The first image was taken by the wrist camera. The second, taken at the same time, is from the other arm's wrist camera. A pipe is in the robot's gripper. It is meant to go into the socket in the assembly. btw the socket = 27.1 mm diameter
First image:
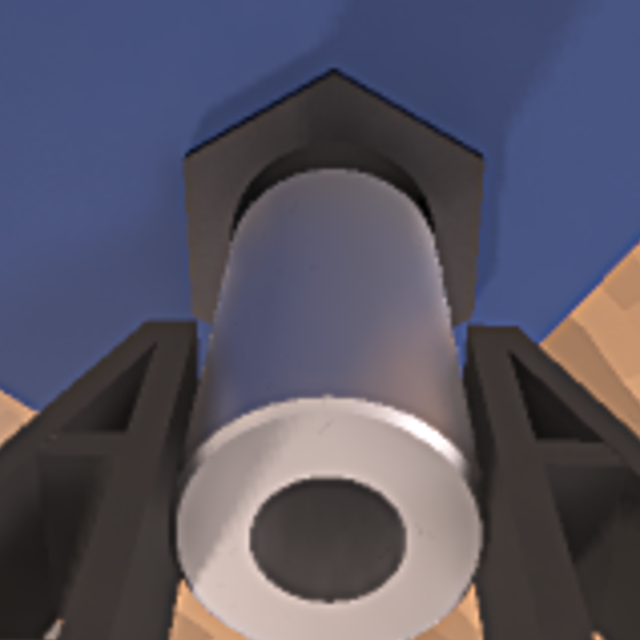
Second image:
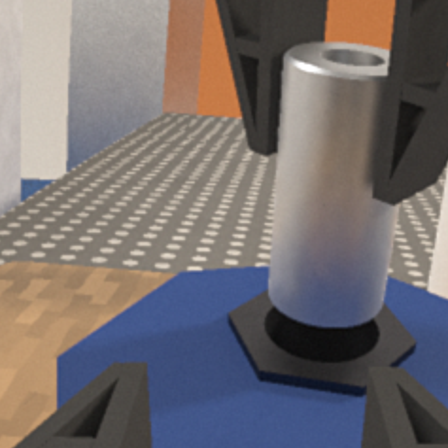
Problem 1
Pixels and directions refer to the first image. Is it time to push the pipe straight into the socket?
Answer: Yes. It's lined up and straight, so slide it straight in.
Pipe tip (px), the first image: (333, 268)
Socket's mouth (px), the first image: (332, 241)
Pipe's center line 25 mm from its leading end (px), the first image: (331, 365)
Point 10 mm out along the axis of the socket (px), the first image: (332, 272)
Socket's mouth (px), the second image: (322, 326)
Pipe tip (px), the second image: (325, 293)
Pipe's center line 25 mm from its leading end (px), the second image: (337, 192)
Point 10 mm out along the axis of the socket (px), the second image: (326, 290)
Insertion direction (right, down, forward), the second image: [-0.04, 0.78, 0.63]
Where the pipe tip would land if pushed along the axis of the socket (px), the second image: (321, 326)
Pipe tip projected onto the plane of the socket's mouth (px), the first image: (333, 240)
